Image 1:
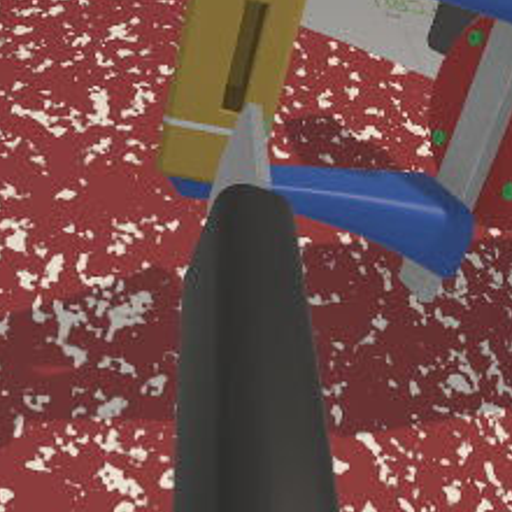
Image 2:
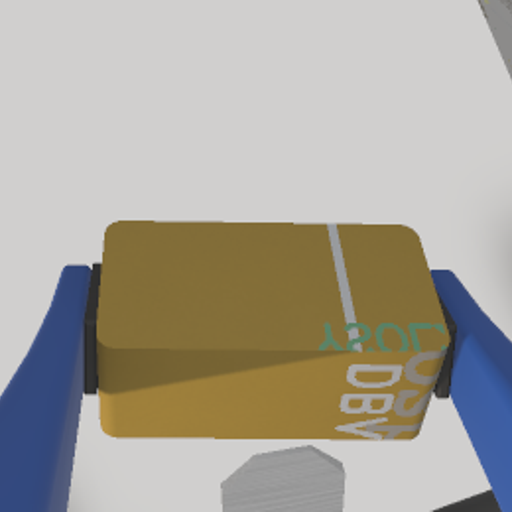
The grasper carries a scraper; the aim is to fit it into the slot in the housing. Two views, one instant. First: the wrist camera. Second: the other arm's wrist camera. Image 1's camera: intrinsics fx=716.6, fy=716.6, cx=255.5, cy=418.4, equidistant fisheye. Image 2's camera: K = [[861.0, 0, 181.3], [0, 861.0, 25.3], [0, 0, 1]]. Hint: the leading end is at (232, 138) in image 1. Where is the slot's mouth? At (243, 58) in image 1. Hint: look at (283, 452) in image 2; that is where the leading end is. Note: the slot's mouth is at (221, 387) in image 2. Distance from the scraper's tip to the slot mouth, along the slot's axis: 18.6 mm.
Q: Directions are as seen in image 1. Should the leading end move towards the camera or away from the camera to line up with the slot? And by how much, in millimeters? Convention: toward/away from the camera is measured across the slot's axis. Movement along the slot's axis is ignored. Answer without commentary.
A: towards, 11.7 mm
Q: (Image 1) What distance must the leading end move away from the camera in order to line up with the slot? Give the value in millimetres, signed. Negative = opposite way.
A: -11.7
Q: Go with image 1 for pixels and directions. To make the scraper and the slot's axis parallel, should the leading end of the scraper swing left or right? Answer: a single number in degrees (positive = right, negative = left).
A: 2
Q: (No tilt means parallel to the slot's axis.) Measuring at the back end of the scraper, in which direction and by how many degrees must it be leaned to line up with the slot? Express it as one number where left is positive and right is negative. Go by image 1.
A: +2°
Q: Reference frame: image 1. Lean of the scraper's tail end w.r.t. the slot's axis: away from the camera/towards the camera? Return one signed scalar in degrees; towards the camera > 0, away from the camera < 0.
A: -6
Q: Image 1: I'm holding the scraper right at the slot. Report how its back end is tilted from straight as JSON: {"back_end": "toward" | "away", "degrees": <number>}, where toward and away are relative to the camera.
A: {"back_end": "away", "degrees": 6}
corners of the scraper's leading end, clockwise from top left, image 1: (238, 115), (244, 116), (225, 161), (220, 159)
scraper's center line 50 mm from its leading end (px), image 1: (238, 297)
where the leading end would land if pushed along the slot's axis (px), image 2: (294, 390)
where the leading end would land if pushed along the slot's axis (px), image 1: (233, 110)
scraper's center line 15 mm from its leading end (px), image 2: (283, 500)
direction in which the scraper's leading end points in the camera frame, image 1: [-0.04, -0.74, 0.67]
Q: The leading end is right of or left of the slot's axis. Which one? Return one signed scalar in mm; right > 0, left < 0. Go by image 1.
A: -1.9
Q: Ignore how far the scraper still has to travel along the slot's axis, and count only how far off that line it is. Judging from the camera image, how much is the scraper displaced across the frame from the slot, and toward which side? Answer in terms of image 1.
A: 1.9 mm toward the left
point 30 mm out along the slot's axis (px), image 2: (212, 483)
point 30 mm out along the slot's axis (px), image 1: (243, 97)
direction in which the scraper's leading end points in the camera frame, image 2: [-0.06, -0.85, -0.53]
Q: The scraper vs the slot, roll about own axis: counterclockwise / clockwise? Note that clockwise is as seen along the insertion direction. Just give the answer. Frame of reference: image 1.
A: clockwise
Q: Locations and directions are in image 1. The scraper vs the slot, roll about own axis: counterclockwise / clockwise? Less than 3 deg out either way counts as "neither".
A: clockwise
